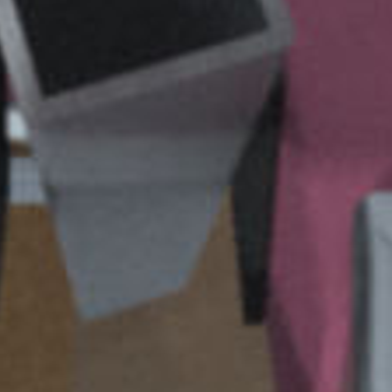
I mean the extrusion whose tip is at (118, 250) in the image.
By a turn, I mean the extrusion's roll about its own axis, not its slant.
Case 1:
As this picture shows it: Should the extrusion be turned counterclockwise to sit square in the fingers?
No
